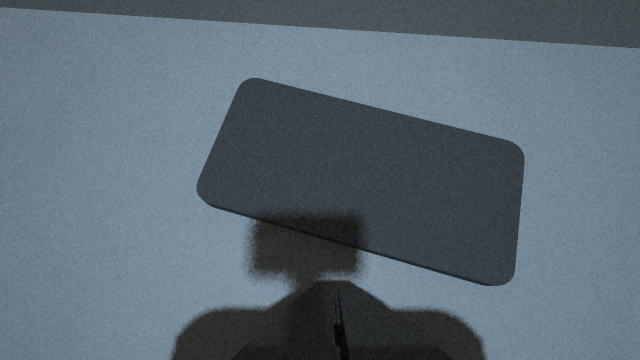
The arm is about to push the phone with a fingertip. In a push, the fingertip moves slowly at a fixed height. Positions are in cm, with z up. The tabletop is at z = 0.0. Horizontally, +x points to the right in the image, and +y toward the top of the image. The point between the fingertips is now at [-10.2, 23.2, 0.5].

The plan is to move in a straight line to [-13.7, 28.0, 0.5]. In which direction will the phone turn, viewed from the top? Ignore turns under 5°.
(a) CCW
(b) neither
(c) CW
c

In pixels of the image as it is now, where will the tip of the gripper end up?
[264, 193]

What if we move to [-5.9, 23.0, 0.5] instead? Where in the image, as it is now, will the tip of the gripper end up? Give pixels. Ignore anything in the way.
[426, 296]
